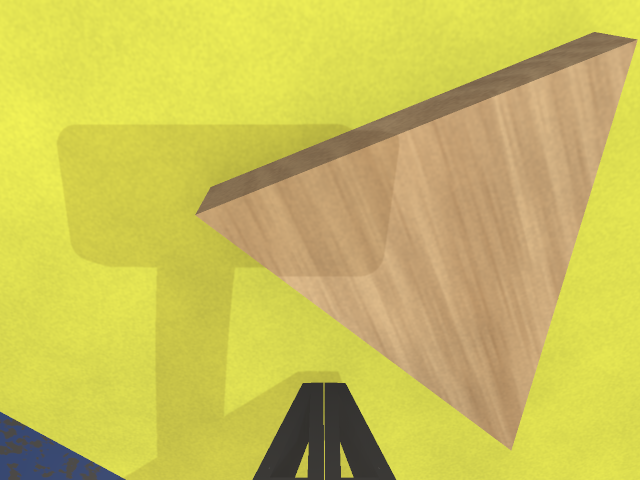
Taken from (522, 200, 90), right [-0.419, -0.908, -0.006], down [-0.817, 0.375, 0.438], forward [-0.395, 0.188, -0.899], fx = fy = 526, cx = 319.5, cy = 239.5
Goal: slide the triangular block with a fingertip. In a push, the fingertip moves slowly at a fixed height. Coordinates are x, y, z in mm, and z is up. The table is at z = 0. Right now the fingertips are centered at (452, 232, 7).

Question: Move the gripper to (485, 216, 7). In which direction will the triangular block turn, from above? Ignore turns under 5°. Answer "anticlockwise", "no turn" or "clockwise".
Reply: clockwise

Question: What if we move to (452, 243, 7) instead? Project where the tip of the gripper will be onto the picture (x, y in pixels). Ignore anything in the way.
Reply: (279, 418)
